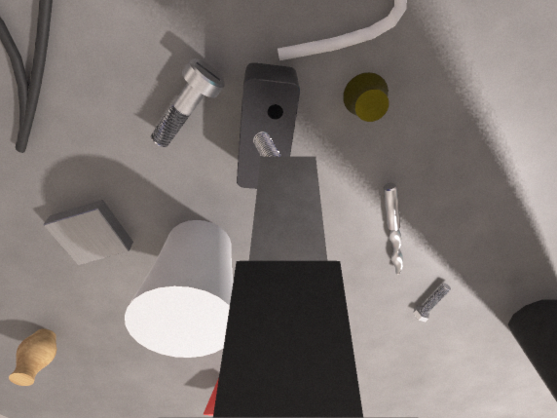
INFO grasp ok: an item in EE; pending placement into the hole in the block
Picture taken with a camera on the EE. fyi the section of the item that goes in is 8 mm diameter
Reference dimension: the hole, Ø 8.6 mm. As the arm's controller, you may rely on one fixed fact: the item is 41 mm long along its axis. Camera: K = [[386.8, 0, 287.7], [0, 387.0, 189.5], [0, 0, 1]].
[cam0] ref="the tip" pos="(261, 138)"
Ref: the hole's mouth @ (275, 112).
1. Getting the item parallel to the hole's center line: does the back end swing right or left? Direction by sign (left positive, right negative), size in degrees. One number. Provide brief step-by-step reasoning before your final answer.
Tip at (261, 138)
10 mm back along its center line: (267, 150)
If it were straight, that would be at (261, 148)
The difference has a component of 6.8 px right
At about 2.27 px/mm, that's 6.8 / 2.27 = 3.0 mm
Its back end leans asin(3.0 / 10) = 17° that way, so its tip points left
Final answer: 17
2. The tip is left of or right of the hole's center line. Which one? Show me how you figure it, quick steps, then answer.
Tip at (261, 138), hole at (275, 112)
Gap along the axis ≈ 35.6 mm
Pushed straight in, it lands at (262, 109)
Its miss has a component of 13.0 px left
Scale that way ≈ 1.86 px/mm
Offset = 13.0 / 1.86 = 7.0 mm
Final answer: left
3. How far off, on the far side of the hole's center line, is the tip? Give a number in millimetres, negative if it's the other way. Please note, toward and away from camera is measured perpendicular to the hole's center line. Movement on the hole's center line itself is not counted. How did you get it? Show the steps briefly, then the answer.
Tip at (261, 138), hole at (275, 112)
Gap along the axis ≈ 35.6 mm
Pushed straight in, it lands at (262, 109)
Its miss has a component of 2.8 px towards the camera
Scale that way ≈ 1.75 px/mm
Offset = 2.8 / 1.75 = 1.6 mm
Final answer: -1.6
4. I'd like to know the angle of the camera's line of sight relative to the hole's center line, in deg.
22°
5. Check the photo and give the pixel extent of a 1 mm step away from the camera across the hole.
1.7
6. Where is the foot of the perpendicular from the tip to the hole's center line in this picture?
(276, 141)
